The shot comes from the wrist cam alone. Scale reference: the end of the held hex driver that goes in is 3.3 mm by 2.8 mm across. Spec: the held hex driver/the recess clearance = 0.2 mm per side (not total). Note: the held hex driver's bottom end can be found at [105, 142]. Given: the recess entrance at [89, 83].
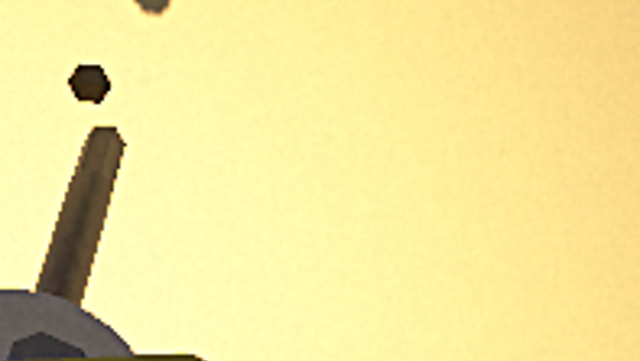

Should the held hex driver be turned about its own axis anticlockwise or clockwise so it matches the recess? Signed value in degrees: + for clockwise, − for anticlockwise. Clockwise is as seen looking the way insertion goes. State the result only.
2
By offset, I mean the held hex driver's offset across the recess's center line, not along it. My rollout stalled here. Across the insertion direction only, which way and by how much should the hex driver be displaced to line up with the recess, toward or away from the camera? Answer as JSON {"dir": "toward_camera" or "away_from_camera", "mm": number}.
{"dir": "away_from_camera", "mm": 1.0}
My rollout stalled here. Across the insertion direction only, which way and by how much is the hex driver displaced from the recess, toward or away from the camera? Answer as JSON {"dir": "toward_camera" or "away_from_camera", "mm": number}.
{"dir": "toward_camera", "mm": 1.0}
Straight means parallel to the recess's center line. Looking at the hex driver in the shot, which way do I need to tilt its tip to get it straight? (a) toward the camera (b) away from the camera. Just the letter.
a
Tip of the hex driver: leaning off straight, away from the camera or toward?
Away
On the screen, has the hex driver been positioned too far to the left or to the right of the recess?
It has been positioned too far to the right.
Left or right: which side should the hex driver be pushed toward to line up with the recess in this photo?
left
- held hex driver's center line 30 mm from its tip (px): [55, 304]
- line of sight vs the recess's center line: 24 degrees
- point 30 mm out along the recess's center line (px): [29, 251]
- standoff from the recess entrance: 11.4 mm
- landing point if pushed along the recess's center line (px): [124, 84]
